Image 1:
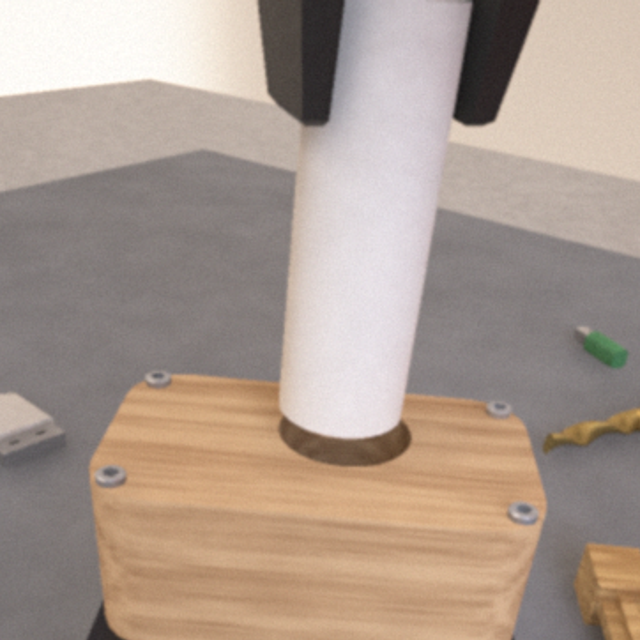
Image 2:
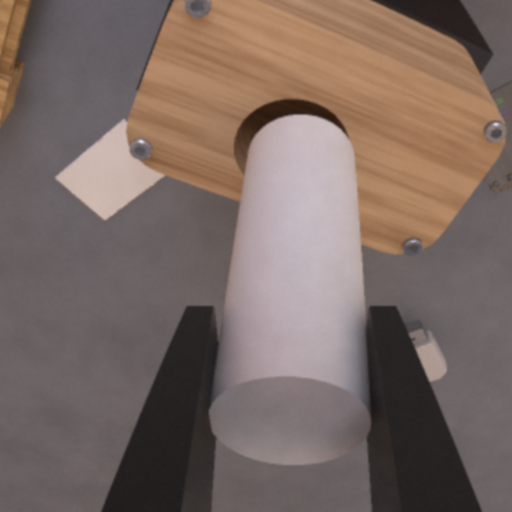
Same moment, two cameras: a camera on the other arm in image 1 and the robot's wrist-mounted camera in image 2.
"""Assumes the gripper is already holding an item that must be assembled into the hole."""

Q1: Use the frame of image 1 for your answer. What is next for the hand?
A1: Move the item 1.5 mm to the right and 1.9 mm away from the viewer. Then slide it straight in.
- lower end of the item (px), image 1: (339, 411)
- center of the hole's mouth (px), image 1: (345, 431)
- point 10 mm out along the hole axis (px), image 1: (349, 388)
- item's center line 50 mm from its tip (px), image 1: (372, 149)
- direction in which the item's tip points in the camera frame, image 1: [-0.10, 0.81, 0.58]
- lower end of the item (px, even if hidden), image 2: (301, 158)
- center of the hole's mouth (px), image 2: (291, 149)
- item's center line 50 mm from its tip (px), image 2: (294, 317)
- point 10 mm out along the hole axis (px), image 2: (291, 173)
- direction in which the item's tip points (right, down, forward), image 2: [0.04, -0.59, 0.81]
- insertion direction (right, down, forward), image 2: [0.00, -0.59, 0.81]
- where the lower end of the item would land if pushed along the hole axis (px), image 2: (300, 145)
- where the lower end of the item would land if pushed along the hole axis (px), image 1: (337, 435)
